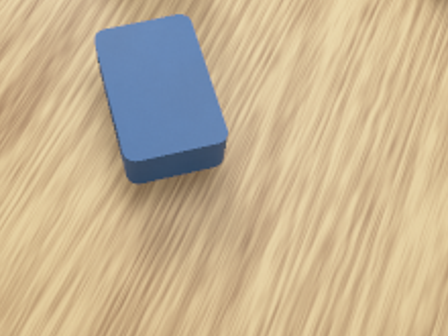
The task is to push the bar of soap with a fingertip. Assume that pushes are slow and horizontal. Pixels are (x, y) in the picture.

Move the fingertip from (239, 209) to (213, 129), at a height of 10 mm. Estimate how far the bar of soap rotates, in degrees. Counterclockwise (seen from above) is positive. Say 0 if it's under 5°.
10
